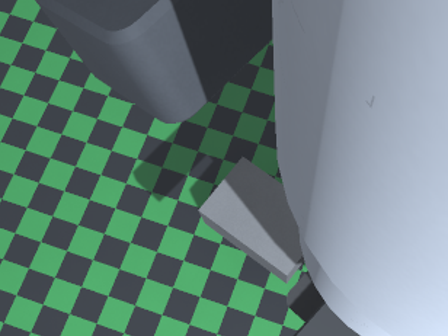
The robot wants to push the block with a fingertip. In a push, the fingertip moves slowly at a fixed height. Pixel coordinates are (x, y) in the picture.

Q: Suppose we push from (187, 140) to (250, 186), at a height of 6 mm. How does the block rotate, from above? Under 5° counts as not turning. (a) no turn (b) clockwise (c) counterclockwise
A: b
